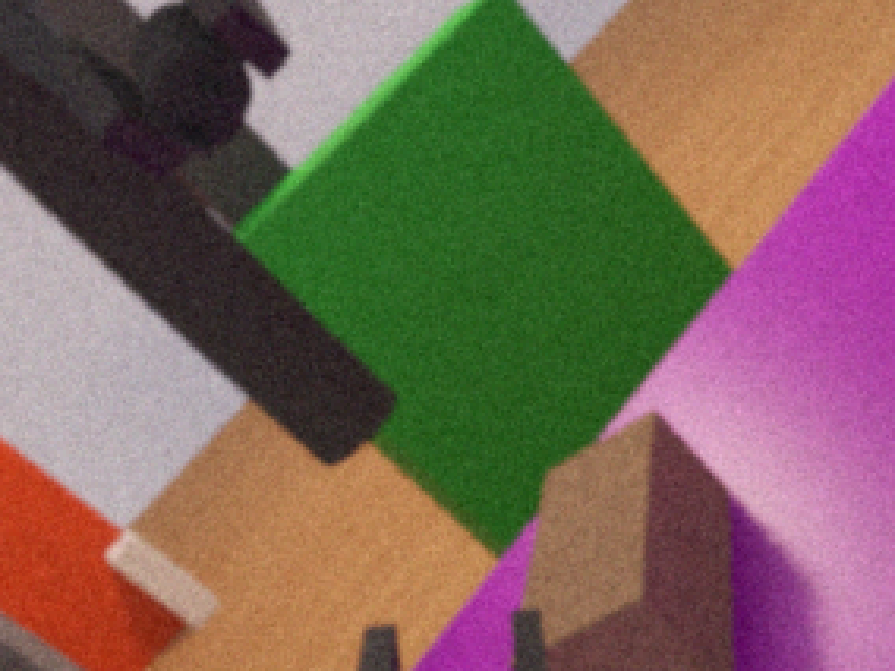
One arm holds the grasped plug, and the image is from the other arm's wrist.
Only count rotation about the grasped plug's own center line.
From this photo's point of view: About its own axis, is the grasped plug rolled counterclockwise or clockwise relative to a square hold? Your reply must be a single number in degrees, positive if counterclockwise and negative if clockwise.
19
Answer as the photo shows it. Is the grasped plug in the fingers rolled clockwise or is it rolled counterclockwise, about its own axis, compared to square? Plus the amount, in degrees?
19° counterclockwise
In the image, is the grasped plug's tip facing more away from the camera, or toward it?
toward
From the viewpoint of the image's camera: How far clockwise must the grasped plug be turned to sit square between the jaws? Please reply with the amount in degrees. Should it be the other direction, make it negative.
19
